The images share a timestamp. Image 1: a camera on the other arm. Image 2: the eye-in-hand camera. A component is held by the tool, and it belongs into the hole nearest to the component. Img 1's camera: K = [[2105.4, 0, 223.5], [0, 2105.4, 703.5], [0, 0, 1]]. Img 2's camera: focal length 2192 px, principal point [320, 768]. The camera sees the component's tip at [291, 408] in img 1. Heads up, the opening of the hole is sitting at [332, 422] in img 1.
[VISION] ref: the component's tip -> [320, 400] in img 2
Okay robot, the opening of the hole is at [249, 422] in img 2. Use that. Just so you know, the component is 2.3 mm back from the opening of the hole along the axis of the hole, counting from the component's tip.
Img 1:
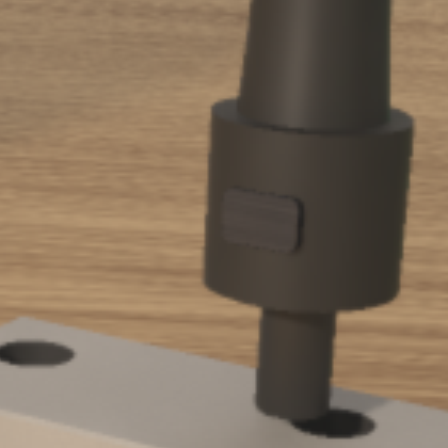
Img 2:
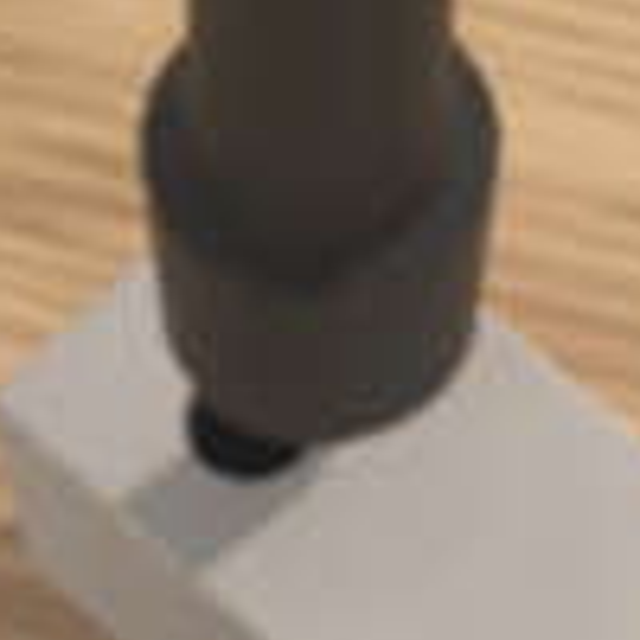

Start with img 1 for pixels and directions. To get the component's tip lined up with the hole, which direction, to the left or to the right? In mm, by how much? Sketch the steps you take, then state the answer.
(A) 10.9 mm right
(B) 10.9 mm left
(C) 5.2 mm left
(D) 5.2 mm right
Tip at [291, 408], hole at [332, 422]
Gap along the axis ≈ 2.3 mm
Pushed straight in, it lands at [290, 426]
Its miss has a component of 41.7 px to the left
Scale that way ≈ 8.07 px/mm
Offset = 41.7 / 8.07 = 5.2 mm
Final answer: D

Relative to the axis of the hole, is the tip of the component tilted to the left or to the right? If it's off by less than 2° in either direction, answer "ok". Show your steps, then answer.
Tip at [291, 408]
30 mm back along its center line: [309, 162]
If it were straight, that would be at [309, 163]
The difference has a component of 0.3 px to the left
At about 8.59 px/mm, that's 0.3 / 8.59 = 0.0 mm
Its top leans asin(0.0 / 30) = 0° that way
Final answer: ok

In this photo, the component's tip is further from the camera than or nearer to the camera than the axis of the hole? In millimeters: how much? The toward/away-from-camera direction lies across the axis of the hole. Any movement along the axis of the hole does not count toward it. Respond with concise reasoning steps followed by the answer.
Img 1: tip at [291, 408], hole at [332, 422]
Img 2: tip at [320, 400], hole at [249, 422]
Let g be the gap along the axis, d the offset away from img 1's camera, and s the offset to the right in img 1
s ≈ -5.2 mm
In img 1 it looks 1.3 mm out along the axis: 0.94 g + 0.34 d = 1.3
In img 2 it looks 1.5 mm out along the axis: 0.48 g - 0.81 d + 0.33 s = 1.5
Solving: g = 2.3 mm, d = -2.6 mm
Final answer: 2.6 mm nearer

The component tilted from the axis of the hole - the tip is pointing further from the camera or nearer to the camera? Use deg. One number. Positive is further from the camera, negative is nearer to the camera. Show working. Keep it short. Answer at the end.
If it were straight, the component would be seen about 70° from end-on
It's seen about 71° from end-on
Its top leans 71 - 70 = 1° further from the camera, so its tip points nearer to the camera
Final answer: -1
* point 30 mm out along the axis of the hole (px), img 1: [352, 181]
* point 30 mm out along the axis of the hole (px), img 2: [238, 209]
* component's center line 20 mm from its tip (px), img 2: [320, 266]
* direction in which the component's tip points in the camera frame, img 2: [0.00, 0.32, 0.95]
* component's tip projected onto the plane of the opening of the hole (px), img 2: [319, 414]

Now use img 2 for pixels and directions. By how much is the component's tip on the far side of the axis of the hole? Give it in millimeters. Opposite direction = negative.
+0.6
